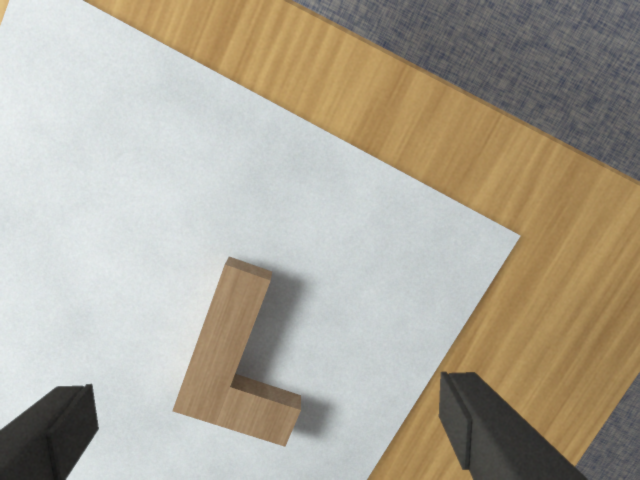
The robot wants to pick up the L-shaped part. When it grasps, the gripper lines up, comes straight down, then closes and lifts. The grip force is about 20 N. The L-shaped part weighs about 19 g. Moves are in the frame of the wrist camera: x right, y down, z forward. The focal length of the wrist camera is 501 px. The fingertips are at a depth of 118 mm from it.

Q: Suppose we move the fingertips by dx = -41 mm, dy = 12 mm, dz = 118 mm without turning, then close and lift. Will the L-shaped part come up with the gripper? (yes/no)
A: yes
